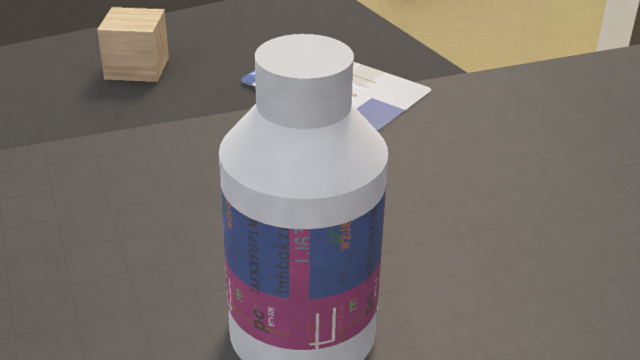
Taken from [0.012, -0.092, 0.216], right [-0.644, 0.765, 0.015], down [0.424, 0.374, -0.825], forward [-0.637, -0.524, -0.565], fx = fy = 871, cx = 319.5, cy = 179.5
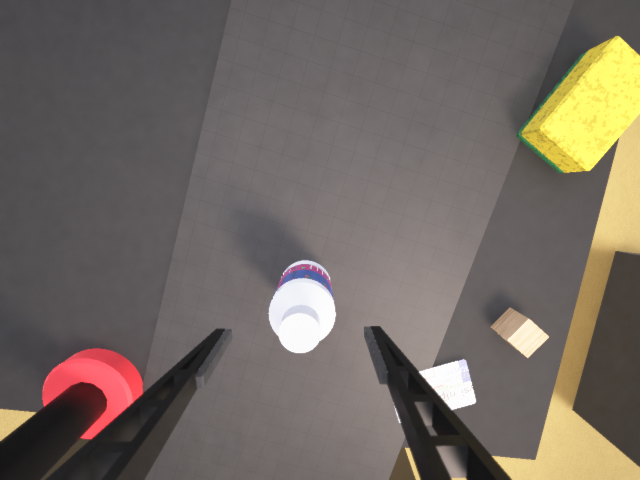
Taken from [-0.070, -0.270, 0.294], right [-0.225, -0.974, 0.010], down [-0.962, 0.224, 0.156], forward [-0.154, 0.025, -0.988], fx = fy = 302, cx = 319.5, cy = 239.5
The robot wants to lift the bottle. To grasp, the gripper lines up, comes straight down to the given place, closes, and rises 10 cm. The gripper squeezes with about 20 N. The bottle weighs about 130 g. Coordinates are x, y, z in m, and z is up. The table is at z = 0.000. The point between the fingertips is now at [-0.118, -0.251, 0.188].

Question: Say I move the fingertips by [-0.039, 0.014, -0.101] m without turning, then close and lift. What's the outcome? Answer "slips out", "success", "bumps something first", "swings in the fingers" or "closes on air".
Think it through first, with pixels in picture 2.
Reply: Open fingertips: [266, 322] and [334, 321]
Their height above the table: 0.087 m
Way in: clear.
The fingers overlap it by 0.019 m from their tips.
Width at the pads: 0.029 m
Once gripped, the pads press on it about 20° from head-on.
Weight: about 130 g
Center of mass: [303, 300], 0.001 m horizontally from the middle of where it's gripped
The pads can hold that.
Answer: success
